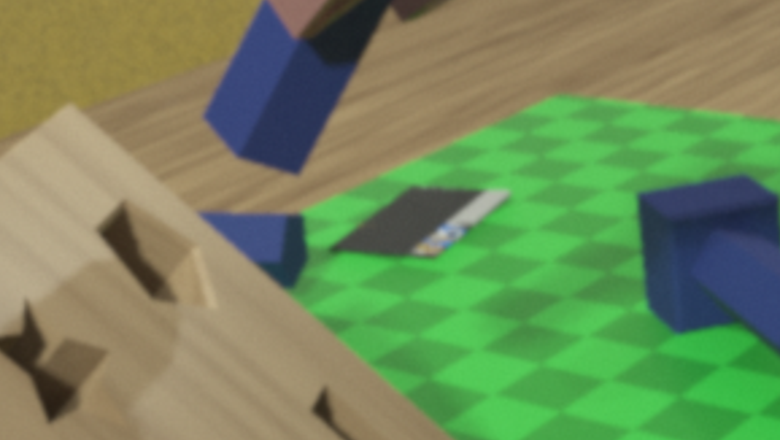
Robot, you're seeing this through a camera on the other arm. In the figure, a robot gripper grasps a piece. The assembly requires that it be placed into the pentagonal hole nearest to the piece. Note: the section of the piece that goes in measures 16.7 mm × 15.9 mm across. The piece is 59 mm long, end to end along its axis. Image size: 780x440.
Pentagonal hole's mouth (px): (158, 255)
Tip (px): (255, 141)
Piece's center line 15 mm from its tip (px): (301, 55)
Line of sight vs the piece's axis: 68 deg
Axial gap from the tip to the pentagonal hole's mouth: 18.3 mm
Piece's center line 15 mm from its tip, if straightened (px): (317, 66)
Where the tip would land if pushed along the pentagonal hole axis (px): (182, 230)
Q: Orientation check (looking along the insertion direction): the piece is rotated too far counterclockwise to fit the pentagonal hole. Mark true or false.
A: False
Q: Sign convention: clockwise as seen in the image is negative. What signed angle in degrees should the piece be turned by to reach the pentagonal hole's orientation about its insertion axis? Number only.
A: 20
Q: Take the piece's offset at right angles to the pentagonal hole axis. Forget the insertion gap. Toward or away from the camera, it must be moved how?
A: Toward the camera
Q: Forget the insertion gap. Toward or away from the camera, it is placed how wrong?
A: Too far away from the camera
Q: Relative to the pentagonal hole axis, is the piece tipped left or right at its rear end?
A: Left
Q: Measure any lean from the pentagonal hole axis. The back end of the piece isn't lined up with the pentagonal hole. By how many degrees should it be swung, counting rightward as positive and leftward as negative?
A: +11°
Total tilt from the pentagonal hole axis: 11 deg
